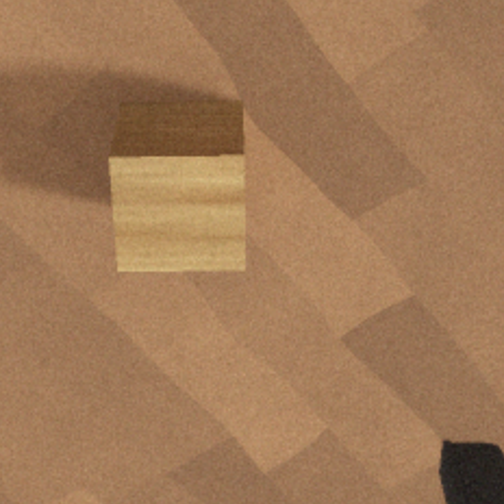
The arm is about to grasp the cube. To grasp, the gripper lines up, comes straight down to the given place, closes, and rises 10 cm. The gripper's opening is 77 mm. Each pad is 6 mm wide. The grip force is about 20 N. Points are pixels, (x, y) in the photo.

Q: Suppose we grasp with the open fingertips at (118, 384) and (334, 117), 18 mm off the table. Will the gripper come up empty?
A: Yes
